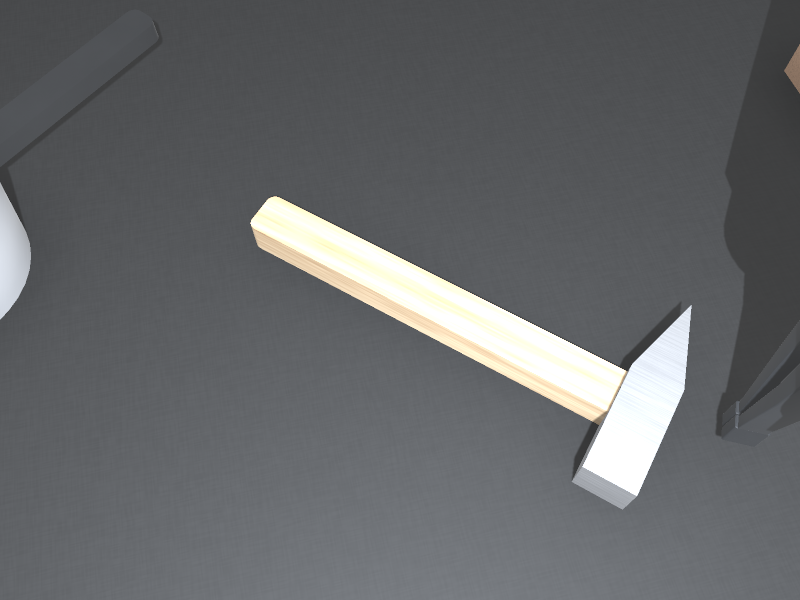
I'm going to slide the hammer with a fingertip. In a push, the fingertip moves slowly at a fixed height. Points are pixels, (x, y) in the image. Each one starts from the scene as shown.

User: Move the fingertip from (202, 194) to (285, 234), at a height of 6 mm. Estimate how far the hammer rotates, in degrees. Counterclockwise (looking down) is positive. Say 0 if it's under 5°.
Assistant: 0

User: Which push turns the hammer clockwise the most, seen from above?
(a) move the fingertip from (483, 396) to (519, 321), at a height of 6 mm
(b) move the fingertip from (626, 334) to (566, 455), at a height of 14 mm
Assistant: (a)

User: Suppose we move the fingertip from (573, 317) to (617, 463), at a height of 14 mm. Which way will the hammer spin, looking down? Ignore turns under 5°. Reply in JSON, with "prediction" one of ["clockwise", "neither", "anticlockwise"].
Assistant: {"prediction": "anticlockwise"}
